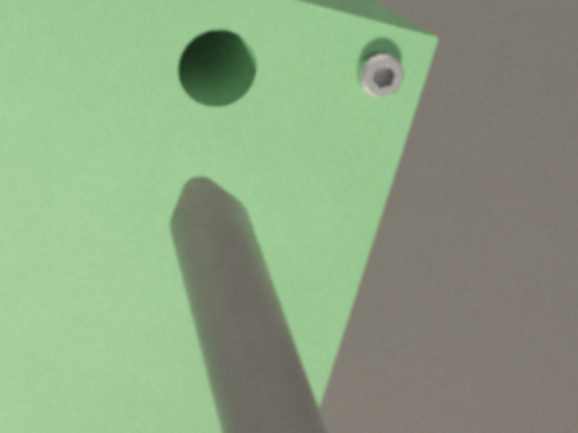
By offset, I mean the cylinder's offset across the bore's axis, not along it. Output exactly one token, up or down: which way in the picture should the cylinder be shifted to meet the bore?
up
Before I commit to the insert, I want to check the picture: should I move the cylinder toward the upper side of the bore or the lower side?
Move it toward the upper side in the picture.
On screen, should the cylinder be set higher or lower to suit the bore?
higher
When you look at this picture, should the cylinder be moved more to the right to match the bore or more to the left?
right
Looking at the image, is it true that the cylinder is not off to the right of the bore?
Yes
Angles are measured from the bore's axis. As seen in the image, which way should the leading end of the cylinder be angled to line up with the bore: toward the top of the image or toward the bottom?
bottom
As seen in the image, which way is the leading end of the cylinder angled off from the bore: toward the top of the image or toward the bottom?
top
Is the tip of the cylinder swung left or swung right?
It's swung right.
